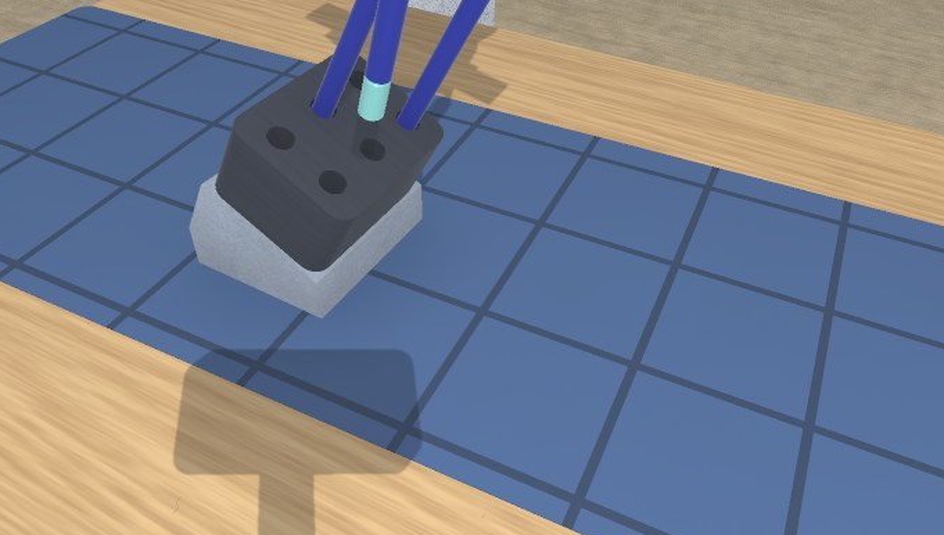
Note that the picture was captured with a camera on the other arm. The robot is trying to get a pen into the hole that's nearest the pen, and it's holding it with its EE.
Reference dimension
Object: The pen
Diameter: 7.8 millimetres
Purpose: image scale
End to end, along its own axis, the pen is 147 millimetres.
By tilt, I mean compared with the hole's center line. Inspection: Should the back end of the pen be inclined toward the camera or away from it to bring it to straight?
The back end should be inclined 2.9° toward the camera.
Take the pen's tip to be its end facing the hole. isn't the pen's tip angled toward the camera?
yes
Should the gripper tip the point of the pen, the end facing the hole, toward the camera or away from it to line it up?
Away from it
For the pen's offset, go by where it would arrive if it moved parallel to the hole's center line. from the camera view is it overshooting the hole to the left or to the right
to the right
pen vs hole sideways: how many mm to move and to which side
1.0 mm, left
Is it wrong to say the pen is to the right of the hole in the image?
No
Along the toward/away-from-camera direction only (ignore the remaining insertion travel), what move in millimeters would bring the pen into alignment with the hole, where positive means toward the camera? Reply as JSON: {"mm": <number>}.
{"mm": -1.1}
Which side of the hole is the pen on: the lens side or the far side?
the lens side
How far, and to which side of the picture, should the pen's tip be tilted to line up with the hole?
11.3° to the left
